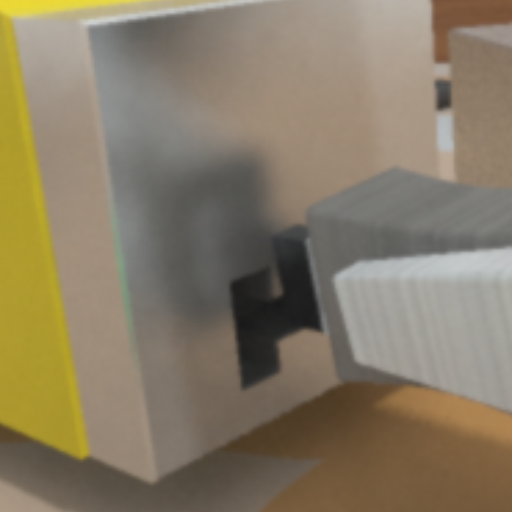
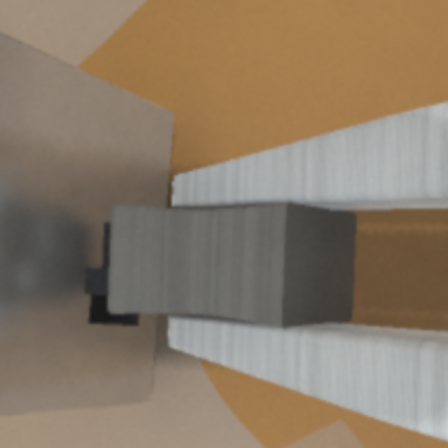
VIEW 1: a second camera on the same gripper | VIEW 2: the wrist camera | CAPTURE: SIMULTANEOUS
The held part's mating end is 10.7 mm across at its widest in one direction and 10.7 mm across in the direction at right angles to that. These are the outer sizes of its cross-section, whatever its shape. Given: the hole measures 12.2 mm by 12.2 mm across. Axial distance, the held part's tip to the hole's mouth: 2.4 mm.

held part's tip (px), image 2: (108, 257)
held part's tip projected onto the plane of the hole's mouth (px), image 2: (96, 257)
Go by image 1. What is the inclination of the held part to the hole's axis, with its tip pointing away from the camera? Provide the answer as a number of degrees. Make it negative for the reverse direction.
+2
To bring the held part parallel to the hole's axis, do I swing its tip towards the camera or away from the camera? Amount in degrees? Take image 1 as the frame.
2° towards
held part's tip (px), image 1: (311, 263)
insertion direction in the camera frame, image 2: [-0.86, -0.04, 0.50]
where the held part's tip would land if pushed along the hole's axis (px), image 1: (296, 260)
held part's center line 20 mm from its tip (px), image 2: (219, 262)
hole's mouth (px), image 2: (118, 284)
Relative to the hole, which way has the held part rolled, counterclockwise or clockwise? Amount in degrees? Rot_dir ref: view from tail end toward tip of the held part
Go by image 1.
5° counterclockwise
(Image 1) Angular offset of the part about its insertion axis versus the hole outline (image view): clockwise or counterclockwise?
counterclockwise
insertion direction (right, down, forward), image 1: [-0.79, -0.18, 0.58]
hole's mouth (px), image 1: (278, 318)
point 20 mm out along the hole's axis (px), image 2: (228, 290)
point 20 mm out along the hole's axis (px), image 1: (413, 356)
